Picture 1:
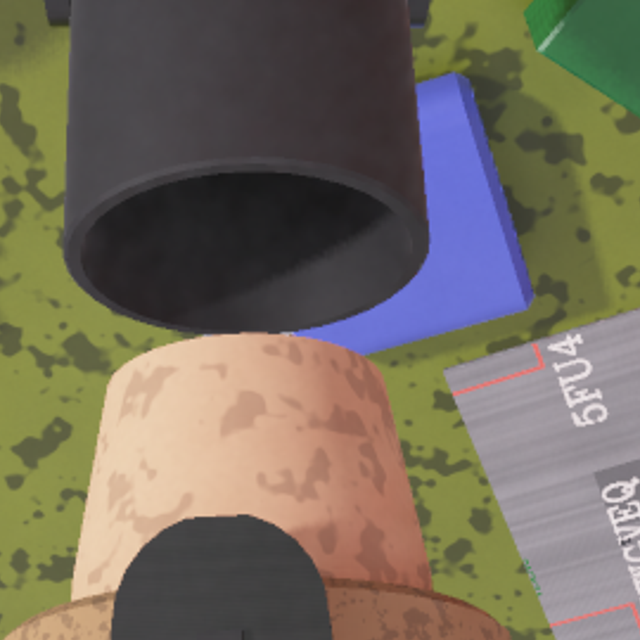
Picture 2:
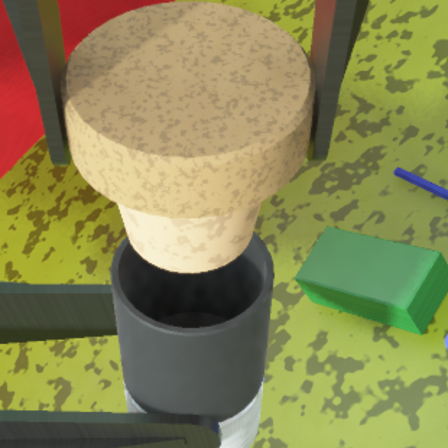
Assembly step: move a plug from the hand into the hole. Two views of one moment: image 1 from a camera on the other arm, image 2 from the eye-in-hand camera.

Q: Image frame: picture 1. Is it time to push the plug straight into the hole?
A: Yes. It's lined up and straight, so slide it straight in.
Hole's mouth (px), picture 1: (246, 259)
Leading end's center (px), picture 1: (245, 393)
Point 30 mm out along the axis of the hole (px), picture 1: (256, 576)
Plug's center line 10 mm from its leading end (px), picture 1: (249, 501)
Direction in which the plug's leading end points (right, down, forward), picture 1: [-0.02, -0.89, 0.45]
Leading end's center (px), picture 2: (190, 224)
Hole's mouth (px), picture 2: (192, 268)
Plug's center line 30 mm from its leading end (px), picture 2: (188, 99)
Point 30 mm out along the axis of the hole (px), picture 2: (190, 158)
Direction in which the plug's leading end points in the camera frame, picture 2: [0.01, 0.58, 0.81]
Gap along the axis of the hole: 13.5 mm
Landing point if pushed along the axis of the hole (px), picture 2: (190, 270)
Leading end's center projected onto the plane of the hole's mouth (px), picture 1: (242, 258)
